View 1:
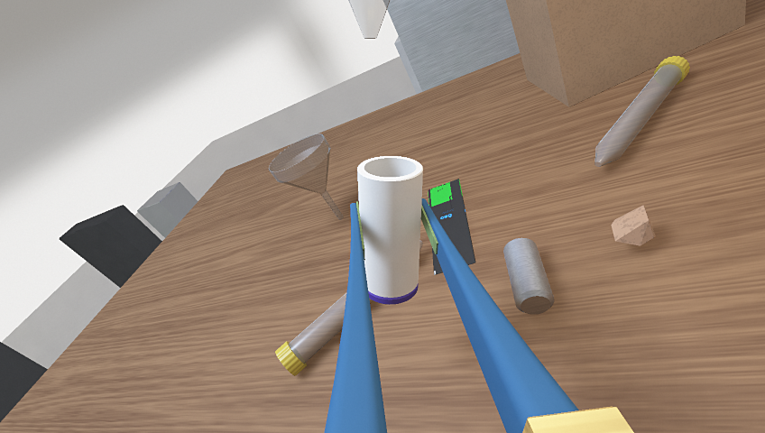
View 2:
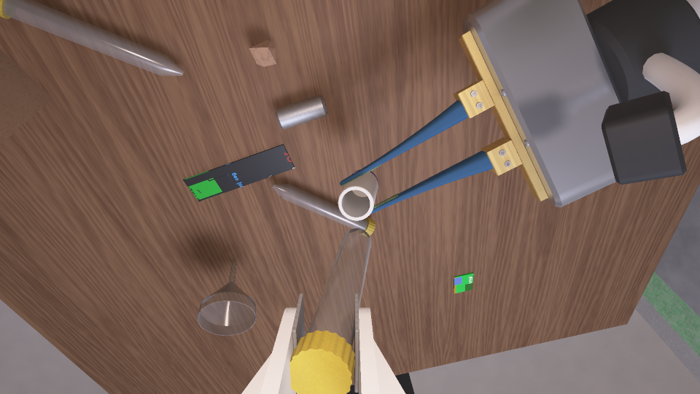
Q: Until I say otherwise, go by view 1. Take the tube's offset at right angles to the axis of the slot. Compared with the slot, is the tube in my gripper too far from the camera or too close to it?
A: It's too close to the camera.
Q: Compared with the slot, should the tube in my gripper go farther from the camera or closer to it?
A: It should go farther from the camera.
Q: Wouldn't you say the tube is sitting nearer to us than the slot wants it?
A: Yes
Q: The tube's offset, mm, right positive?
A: -5.8 mm
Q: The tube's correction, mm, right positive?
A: 5.8 mm
